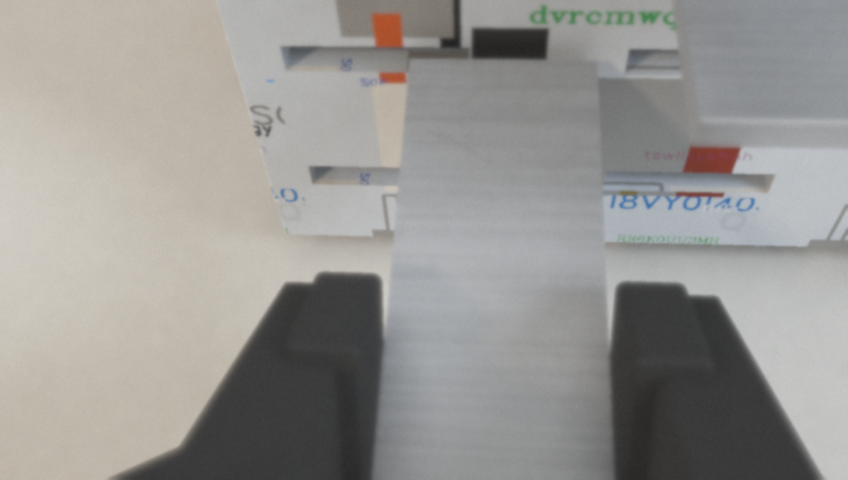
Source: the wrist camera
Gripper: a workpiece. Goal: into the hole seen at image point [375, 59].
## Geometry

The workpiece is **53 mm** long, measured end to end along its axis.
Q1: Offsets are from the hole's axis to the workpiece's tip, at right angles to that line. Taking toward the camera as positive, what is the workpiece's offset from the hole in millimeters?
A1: 1.8 mm
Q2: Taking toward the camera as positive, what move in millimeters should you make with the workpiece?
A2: -1.8 mm
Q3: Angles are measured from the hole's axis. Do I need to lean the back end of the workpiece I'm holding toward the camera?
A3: Yes.
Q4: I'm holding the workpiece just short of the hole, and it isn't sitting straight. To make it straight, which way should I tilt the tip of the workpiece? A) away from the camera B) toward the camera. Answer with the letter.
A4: A
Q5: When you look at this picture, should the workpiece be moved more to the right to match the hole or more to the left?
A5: left
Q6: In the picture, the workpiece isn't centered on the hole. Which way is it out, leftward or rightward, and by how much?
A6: Rightward, 15.7 mm
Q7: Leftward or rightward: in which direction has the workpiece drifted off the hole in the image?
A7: Rightward
